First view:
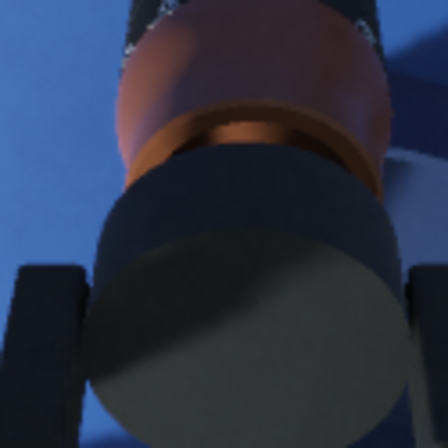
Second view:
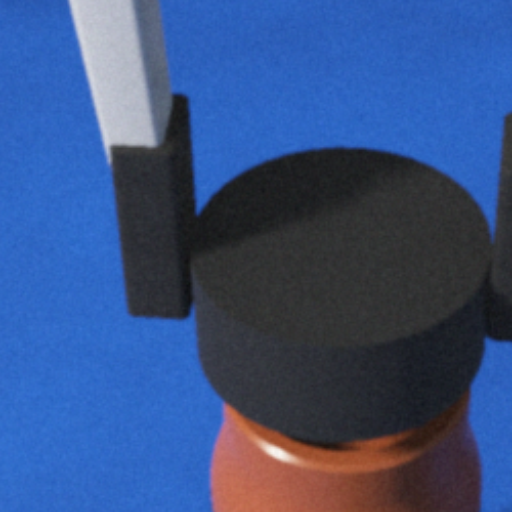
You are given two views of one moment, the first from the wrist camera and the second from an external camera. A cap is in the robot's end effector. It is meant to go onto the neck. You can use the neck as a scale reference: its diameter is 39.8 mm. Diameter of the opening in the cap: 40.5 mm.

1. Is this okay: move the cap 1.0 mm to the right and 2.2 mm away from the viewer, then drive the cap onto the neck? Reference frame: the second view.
Yes. It's already straight, so go ahead.
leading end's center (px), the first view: (248, 268)
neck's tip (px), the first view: (253, 212)
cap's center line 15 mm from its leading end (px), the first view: (247, 336)
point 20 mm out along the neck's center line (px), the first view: (253, 300)
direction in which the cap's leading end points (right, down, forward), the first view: [0.01, -0.67, 0.74]
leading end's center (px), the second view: (340, 339)
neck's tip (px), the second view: (346, 375)
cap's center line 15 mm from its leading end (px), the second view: (340, 266)
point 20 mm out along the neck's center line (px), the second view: (347, 284)
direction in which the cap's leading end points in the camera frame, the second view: [0.05, 0.66, 0.75]
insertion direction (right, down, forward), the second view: [0.05, 0.64, 0.77]
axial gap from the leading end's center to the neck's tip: 10.4 mm
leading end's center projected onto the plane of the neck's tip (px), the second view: (340, 385)
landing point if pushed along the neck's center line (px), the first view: (248, 224)
